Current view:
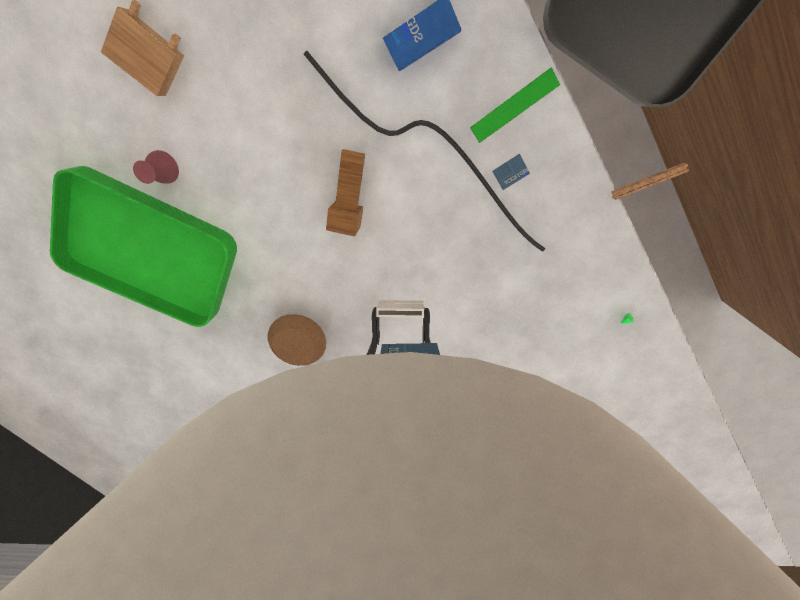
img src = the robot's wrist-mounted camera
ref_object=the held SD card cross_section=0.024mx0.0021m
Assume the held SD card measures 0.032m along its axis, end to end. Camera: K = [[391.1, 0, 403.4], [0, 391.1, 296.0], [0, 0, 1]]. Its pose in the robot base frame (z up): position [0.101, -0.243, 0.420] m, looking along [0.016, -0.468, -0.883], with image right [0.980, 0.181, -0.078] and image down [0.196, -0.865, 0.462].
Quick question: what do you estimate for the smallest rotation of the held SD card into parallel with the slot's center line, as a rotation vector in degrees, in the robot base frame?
[0, -1, 0]

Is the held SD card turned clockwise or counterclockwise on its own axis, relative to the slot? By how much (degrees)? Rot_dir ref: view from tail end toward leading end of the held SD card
Counterclockwise, 2°

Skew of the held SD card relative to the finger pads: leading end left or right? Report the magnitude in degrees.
Left, 1°

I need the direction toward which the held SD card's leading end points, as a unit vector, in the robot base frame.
[-0.02, -0.29, -0.96]

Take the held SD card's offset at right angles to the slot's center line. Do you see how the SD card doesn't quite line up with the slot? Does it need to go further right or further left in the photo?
It needs to go further left.

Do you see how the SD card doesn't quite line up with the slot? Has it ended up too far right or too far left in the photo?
It's ended up too far right.

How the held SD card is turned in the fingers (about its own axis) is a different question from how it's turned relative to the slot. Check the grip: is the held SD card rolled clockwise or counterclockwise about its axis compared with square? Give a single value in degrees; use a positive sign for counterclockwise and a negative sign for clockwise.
2

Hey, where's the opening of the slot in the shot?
(400, 312)

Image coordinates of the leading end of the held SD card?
(409, 345)

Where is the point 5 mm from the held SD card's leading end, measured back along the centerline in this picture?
(409, 349)

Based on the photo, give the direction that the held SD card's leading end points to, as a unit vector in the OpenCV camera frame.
[0.00, -0.20, 0.98]

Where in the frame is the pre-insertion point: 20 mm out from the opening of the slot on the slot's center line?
(399, 322)

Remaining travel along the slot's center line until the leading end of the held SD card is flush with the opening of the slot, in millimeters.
Hard to tell from nearly end-on: probably 35 to 58 mm. A look from the side would help.

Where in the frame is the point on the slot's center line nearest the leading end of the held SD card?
(396, 341)

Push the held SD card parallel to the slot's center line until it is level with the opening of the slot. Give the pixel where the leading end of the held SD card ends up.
(410, 316)
